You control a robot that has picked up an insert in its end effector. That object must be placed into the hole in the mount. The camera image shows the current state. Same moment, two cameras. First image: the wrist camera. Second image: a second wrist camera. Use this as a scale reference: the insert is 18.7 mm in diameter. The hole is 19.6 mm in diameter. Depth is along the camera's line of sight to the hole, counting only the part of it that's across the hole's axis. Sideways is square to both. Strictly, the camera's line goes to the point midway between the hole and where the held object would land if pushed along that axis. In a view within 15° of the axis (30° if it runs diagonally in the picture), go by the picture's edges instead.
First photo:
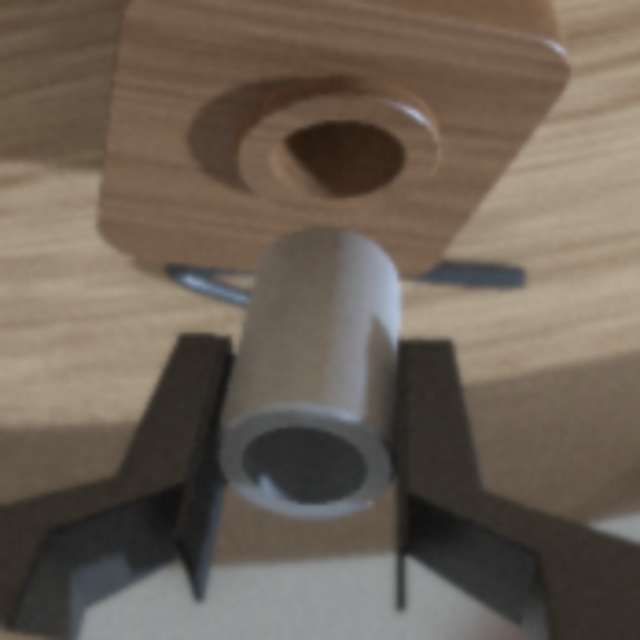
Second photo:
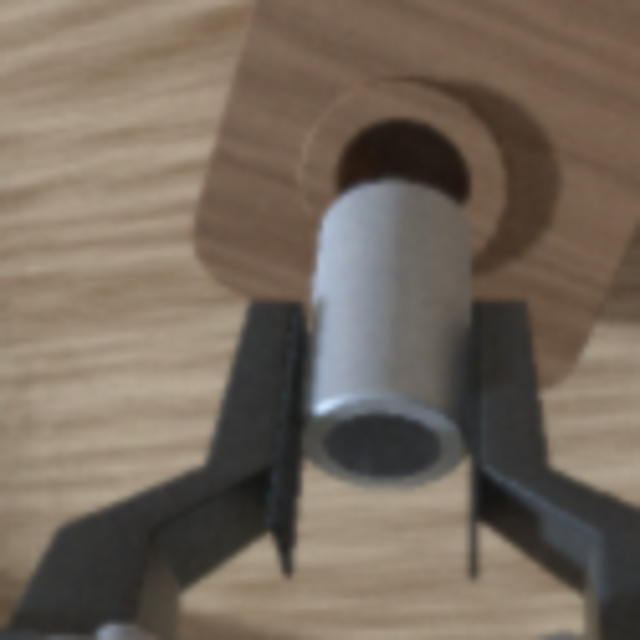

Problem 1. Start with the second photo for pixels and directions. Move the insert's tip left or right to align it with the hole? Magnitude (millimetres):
left, 2 mm

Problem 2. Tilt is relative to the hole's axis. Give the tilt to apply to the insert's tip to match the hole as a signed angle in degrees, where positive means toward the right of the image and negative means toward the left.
+15.2°

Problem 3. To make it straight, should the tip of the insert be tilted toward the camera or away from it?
The tip should be tilted 21.0° away from the camera.

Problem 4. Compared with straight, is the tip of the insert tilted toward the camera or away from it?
The tip is tilted 21.0° toward the camera.

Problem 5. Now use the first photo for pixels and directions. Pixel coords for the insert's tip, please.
[326, 285]

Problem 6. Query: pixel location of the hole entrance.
[338, 162]

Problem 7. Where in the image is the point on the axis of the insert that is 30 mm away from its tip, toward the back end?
[305, 459]

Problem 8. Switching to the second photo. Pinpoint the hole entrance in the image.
[402, 184]

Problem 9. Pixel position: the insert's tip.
[396, 236]

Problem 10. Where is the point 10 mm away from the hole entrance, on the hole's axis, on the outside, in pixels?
[390, 208]

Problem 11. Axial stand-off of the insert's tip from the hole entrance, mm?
20 mm

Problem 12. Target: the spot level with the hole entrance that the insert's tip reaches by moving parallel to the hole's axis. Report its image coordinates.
[420, 185]

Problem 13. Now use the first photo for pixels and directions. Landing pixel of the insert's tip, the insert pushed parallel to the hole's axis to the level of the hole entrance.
[320, 163]
